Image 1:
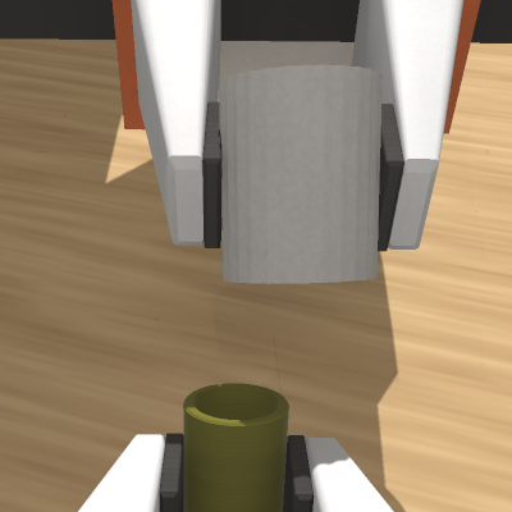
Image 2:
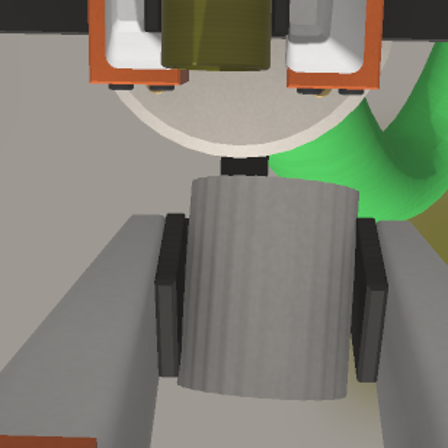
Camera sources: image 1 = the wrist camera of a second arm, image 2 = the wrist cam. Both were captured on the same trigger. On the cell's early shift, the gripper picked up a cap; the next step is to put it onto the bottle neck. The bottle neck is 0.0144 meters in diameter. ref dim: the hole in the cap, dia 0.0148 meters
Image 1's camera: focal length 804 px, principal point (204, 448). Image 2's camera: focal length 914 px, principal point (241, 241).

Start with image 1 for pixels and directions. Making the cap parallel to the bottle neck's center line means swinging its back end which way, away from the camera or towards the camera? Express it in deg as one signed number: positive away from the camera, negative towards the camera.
-11

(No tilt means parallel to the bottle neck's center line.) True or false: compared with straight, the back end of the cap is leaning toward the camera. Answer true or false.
false

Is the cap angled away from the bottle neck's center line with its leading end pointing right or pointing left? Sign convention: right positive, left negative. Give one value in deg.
3

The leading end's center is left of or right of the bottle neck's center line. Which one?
Right

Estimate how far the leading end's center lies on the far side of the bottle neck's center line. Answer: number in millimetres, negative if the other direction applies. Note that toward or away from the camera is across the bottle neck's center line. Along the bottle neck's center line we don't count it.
9

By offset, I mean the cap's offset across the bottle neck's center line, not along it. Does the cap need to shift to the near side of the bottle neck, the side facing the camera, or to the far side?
near

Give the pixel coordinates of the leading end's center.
(299, 278)

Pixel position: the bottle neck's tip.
(236, 402)

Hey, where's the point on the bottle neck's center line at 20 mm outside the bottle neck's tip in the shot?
(240, 254)

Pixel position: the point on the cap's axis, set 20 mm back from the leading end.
(299, 121)

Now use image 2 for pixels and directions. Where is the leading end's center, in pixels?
(275, 187)

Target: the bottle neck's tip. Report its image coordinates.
(215, 68)

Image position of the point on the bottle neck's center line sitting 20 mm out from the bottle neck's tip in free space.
(212, 219)

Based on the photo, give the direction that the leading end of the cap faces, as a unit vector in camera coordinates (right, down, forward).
[0.07, -1.00, 0.06]

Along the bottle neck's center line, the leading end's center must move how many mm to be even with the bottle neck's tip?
15 mm

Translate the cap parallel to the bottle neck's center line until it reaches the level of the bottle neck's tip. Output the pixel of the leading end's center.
(278, 66)

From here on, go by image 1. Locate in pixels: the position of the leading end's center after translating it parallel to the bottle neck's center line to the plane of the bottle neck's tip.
(292, 380)
